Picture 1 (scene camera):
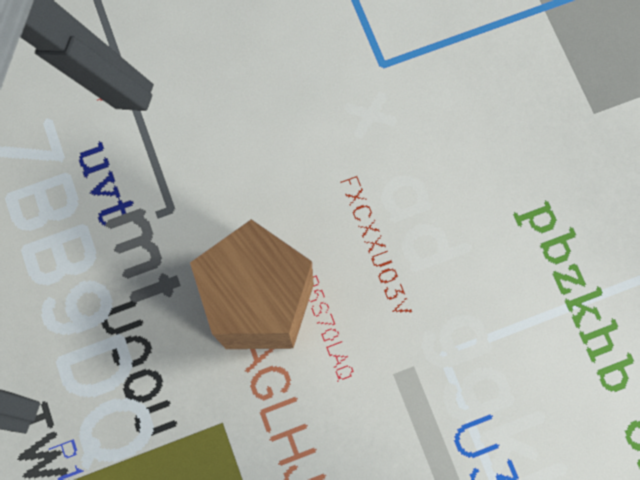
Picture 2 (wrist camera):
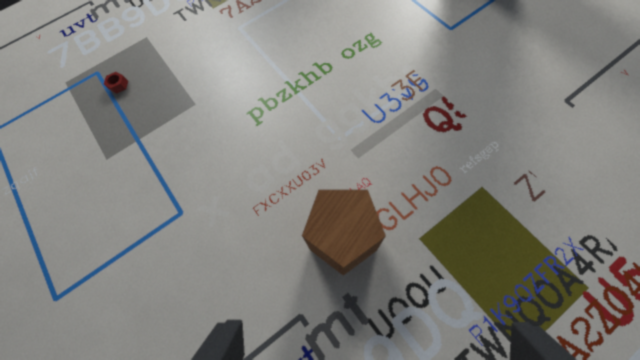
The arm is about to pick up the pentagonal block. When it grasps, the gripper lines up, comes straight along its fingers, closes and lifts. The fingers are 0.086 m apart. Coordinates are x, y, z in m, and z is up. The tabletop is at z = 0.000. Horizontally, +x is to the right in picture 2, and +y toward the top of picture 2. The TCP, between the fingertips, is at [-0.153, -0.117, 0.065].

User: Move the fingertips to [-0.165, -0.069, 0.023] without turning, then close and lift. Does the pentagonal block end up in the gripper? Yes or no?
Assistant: Yes
